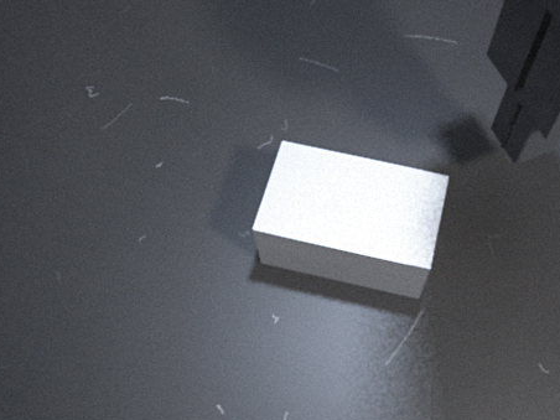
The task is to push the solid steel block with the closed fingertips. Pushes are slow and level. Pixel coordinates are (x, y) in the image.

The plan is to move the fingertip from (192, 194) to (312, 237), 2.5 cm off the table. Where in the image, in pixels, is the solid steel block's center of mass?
(351, 221)

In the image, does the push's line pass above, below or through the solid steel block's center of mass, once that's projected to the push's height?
Below it

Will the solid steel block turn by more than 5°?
Yes
